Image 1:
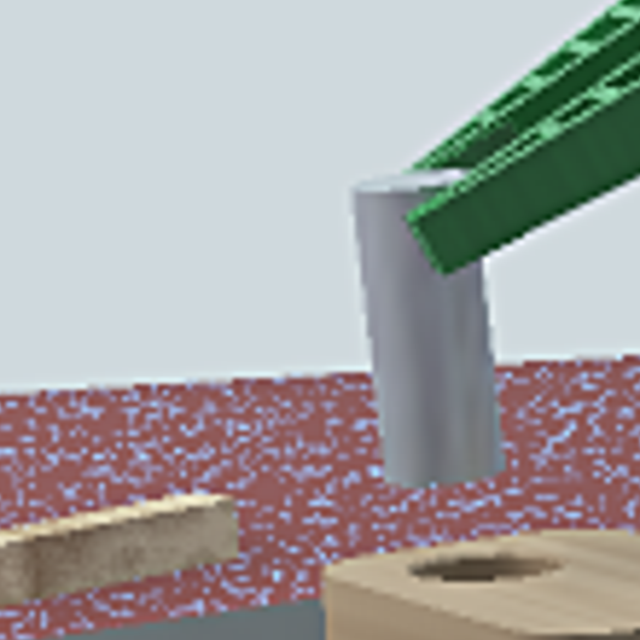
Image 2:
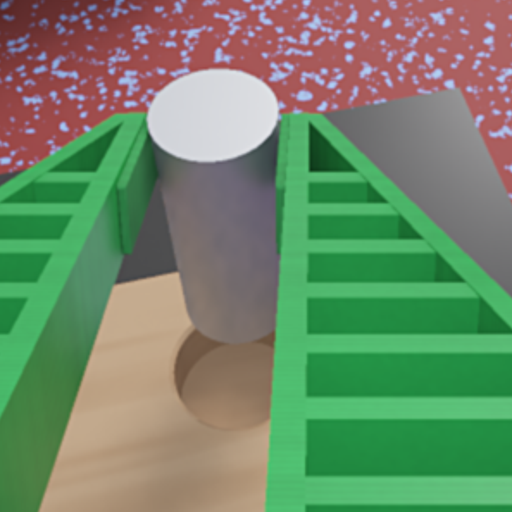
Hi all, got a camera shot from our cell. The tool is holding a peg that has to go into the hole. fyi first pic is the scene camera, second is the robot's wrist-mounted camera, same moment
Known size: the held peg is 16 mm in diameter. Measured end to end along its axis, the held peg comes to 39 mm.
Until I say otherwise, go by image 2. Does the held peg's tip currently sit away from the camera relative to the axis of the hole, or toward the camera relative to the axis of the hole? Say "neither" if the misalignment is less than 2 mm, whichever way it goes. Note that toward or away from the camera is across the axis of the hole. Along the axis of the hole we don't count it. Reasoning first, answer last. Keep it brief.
Image 2: bottom at x=238, y=297, hole at x=237, y=365
Image 1: bottom at x=445, y=474, hole at x=486, y=565
Let g be the gap along the axis, d the offset away from image 2's camera, and s the offset to the right in image 2
s ≈ 1.6 mm
In image 2 it looks 9.8 mm out along the axis: 0.46 g + 0.89 d - 0.01 s = 9.8
In image 1 it looks 12.3 mm out along the axis: 0.98 g - 0.08 d + 0.16 s = 12.3
Solving: g = 12.7 mm, d = 4.5 mm
Final answer: away

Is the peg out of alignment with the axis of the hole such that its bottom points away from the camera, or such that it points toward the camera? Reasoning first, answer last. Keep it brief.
Bottom at x=238, y=297
30 mm back along its center line: x=219, y=162
If it were straight, that would be at x=222, y=175
The difference has a component of 13.6 px away from the camera
At about 6.1 px/mm, that's 13.6 / 6.1 = 2.2 mm
Its tail end leans asin(2.2 / 30) = 4° that way, so its bottom points toward the camera
Final answer: toward

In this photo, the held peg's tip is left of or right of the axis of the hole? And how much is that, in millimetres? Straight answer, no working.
right, 1.6 mm

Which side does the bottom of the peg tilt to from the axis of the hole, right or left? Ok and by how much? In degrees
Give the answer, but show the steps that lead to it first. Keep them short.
Bottom at x=238, y=297
30 mm back along its center line: x=219, y=162
If it were straight, that would be at x=222, y=175
The difference has a component of 1.0 px left
At about 7.82 px/mm, that's 1.0 / 7.82 = 0.1 mm
Its tail end leans asin(0.1 / 30) = 0° that way
Final answer: 0 degrees
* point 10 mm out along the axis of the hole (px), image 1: x=483, y=491
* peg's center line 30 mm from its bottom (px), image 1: x=419, y=249
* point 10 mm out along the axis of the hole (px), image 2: x=232, y=334
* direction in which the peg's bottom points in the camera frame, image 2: [0.03, 0.70, 0.71]
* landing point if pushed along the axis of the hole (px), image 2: x=244, y=338
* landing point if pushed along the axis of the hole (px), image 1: x=450, y=568

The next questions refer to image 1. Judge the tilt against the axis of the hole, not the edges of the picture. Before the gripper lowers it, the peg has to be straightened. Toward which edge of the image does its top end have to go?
Right

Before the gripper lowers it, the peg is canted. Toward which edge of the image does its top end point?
Left
